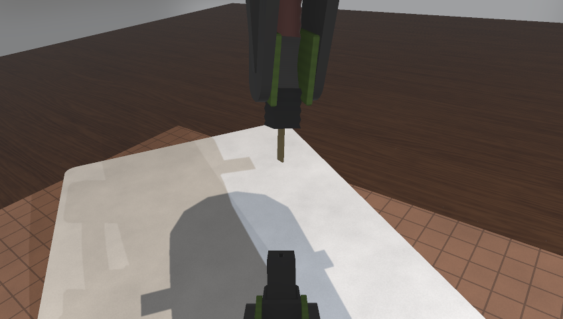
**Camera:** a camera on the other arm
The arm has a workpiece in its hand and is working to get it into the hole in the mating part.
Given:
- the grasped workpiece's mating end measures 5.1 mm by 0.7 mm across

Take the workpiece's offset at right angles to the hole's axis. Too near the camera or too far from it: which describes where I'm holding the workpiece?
Too near the camera.
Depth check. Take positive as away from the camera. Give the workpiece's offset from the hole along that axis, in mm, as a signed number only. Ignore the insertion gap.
-5
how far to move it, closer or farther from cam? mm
farther, 5 mm
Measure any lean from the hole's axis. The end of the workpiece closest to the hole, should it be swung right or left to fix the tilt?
It should be swung right.
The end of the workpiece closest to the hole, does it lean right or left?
It leans left.
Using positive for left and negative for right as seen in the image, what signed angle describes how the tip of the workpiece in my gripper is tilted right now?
2°
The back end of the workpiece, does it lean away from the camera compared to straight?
No
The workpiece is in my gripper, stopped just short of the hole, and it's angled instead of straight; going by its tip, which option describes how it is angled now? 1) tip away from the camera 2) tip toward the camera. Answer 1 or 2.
1
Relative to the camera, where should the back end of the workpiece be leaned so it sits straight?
Away from the camera
